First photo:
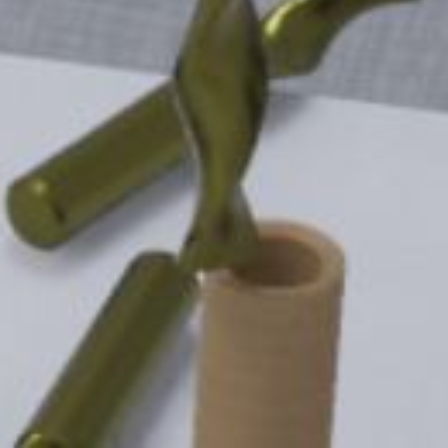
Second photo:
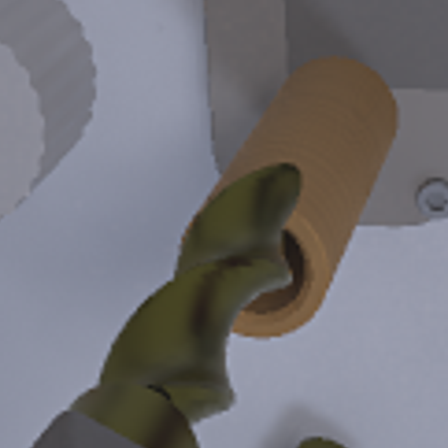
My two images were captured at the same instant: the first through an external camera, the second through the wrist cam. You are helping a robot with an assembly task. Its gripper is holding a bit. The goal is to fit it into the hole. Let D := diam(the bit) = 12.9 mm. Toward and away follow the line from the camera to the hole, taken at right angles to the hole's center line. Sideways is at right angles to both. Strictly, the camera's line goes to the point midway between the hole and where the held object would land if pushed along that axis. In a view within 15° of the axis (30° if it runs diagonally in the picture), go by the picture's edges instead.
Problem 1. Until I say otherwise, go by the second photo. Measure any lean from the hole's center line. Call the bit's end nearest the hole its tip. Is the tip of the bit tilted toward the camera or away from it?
away

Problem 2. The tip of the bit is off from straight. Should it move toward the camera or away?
toward

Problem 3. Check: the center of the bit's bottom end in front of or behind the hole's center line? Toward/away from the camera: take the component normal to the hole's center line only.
In front

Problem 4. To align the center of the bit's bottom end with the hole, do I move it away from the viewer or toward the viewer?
Away
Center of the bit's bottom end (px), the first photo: (217, 256)
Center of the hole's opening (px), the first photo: (275, 256)
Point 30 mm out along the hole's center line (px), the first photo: (289, 66)
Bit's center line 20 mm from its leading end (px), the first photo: (219, 130)
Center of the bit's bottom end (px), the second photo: (268, 206)
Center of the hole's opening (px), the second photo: (252, 268)
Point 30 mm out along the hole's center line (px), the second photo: (193, 374)
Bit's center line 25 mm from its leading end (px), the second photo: (226, 280)
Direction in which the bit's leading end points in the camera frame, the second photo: [0.28, -0.18, 0.94]
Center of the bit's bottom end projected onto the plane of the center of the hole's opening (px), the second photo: (274, 195)
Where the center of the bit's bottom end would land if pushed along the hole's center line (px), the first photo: (215, 281)
